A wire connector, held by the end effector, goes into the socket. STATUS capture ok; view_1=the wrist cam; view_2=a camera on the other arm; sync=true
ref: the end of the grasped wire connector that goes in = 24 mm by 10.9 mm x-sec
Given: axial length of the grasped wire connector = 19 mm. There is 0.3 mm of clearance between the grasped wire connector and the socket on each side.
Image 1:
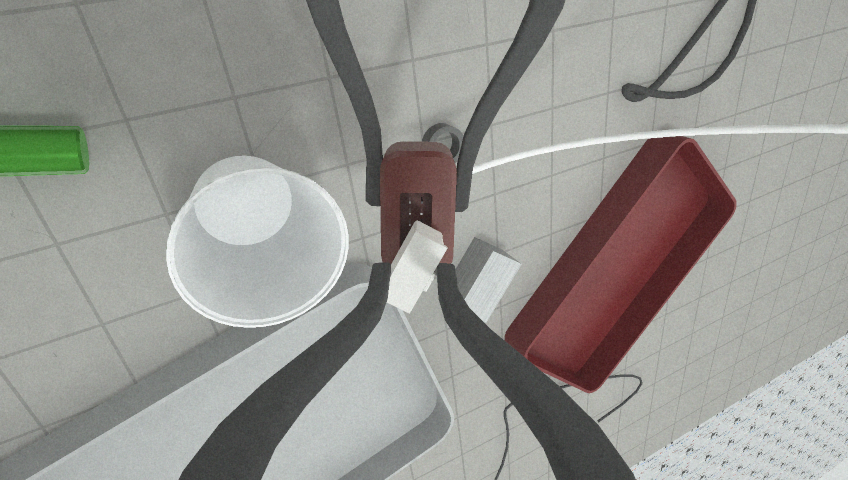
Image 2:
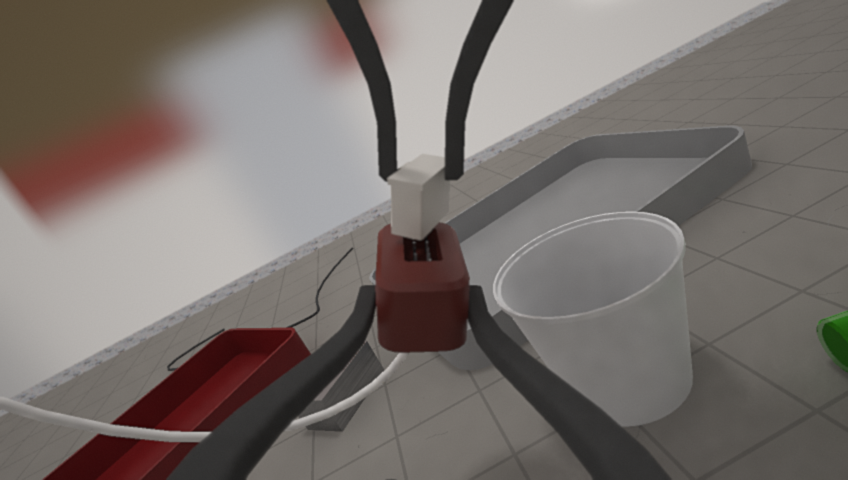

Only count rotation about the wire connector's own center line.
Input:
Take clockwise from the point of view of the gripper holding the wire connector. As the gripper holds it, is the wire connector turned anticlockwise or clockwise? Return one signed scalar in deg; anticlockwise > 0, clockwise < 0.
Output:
-27.5

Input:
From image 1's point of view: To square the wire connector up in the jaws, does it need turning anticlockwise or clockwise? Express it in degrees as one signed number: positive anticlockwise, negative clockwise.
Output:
27.5

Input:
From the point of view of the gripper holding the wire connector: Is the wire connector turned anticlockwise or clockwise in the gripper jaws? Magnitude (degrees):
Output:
clockwise, 27.5 degrees

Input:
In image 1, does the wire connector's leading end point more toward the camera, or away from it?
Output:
away

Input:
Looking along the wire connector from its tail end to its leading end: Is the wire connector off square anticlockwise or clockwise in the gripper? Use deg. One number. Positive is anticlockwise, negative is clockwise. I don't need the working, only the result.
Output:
-27.5
